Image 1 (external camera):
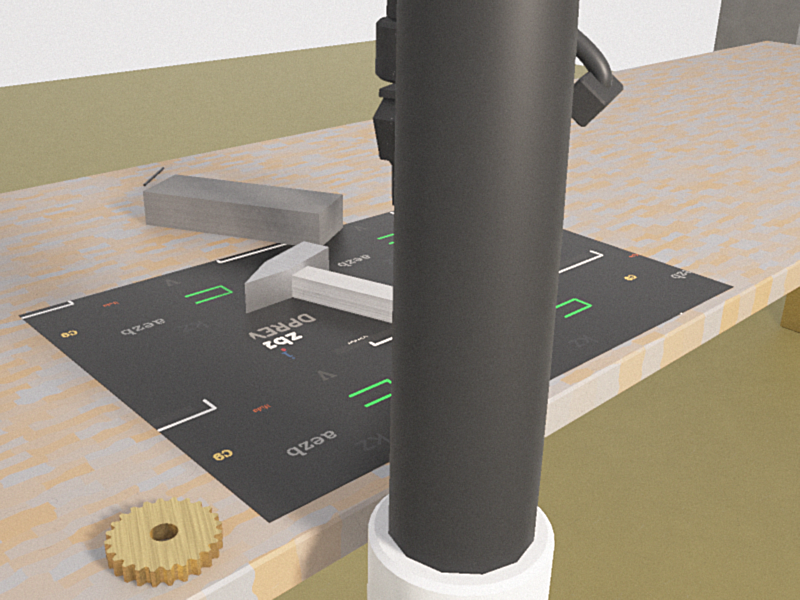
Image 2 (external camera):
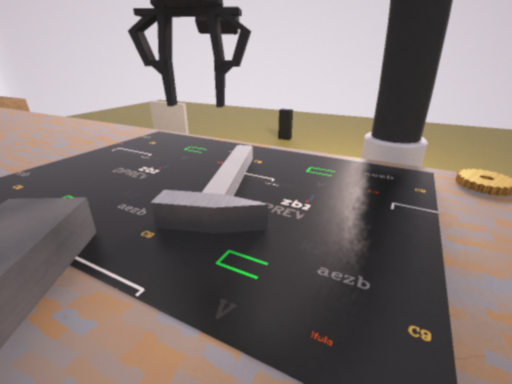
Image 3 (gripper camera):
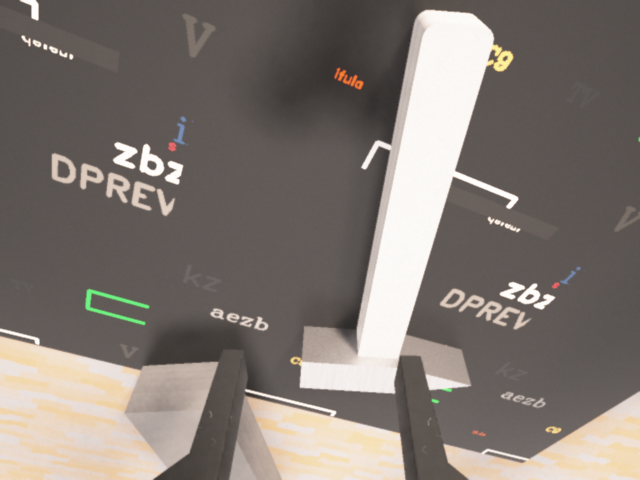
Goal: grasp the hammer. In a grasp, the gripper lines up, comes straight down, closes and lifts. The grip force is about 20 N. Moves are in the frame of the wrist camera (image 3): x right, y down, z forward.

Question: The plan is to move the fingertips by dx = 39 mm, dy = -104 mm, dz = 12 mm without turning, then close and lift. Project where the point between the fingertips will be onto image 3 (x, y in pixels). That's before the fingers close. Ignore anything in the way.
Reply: [434, 49]

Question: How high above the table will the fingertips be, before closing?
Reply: 10 mm

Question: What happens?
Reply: It swings in the fingers, since they grip too far from its center of mass.
